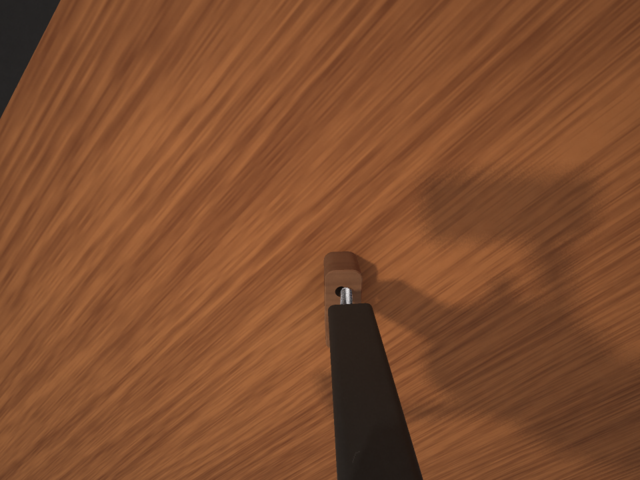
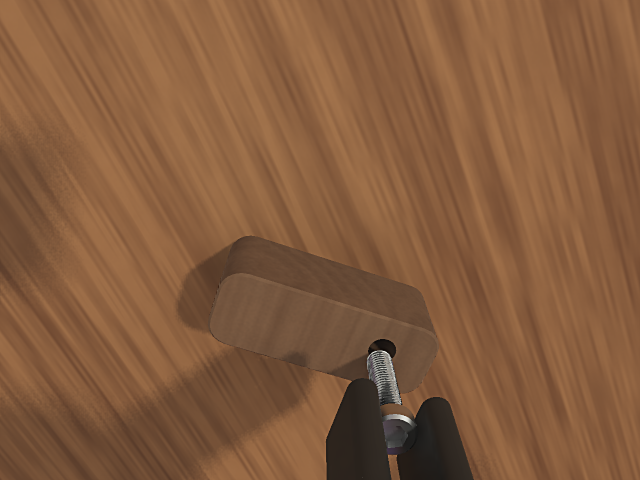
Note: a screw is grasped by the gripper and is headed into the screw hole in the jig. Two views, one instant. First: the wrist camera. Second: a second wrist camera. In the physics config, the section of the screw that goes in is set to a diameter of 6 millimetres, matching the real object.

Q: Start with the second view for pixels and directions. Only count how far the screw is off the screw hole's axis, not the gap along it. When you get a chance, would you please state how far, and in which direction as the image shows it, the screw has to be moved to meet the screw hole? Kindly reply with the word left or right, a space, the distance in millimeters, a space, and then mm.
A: right 1.1 mm
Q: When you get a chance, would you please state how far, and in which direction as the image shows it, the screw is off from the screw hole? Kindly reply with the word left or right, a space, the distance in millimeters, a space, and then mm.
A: left 1.1 mm
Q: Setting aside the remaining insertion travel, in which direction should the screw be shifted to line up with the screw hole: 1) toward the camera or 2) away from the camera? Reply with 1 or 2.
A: 1
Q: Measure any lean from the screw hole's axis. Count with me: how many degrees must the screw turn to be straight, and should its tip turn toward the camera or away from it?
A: 6 degrees, toward the camera.
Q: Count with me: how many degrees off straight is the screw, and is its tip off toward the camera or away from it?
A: 6 degrees, away from the camera.
